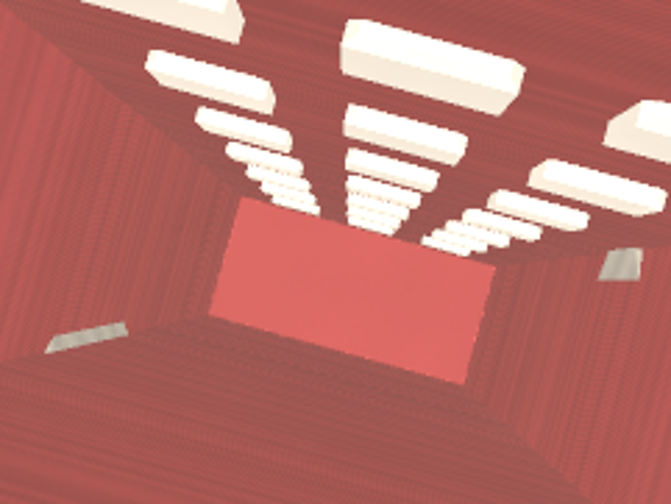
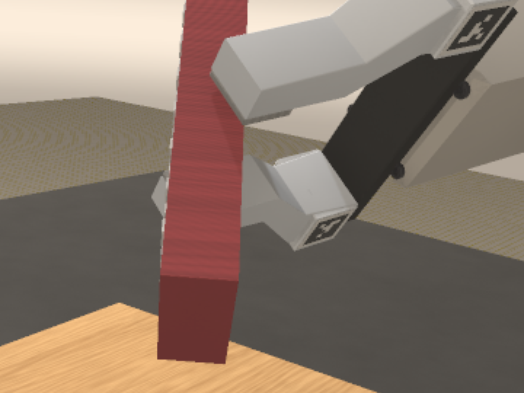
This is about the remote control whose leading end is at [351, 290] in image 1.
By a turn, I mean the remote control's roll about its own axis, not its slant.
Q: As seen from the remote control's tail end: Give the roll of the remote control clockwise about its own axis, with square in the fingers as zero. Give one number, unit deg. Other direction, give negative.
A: 15.5
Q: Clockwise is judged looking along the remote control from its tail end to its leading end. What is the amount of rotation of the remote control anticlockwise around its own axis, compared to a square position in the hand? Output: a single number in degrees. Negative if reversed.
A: -15.5
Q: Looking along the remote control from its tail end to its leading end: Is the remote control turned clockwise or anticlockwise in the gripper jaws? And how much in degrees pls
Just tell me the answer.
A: 15.5° clockwise
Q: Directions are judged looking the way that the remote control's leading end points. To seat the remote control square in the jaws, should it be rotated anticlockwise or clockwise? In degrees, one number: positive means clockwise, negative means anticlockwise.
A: -15.5
